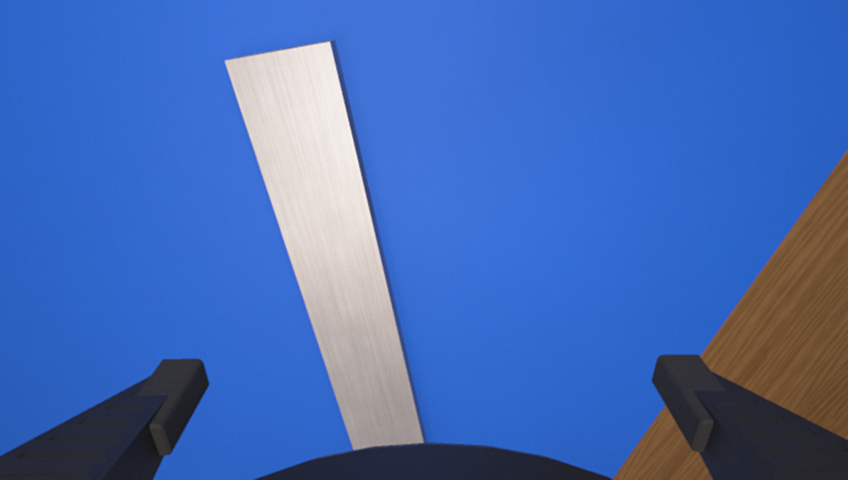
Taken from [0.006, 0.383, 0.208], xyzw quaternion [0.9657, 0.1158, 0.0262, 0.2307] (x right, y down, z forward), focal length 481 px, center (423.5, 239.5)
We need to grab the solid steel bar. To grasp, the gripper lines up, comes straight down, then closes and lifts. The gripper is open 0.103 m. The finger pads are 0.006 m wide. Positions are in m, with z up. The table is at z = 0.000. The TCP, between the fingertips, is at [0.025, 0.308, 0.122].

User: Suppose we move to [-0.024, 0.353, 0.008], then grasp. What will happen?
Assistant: It swings in the fingers, since they grip too far from its center of mass.

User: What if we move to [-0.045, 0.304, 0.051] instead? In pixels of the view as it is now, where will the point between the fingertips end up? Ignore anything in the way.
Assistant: [230, 201]

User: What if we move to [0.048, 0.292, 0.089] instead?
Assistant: [487, 348]

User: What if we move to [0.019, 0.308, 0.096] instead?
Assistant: [408, 299]

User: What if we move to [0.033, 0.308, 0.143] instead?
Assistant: [469, 452]

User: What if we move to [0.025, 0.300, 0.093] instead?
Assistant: [422, 321]

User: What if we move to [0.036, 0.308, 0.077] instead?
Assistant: [462, 276]

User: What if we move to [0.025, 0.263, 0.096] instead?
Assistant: [395, 417]
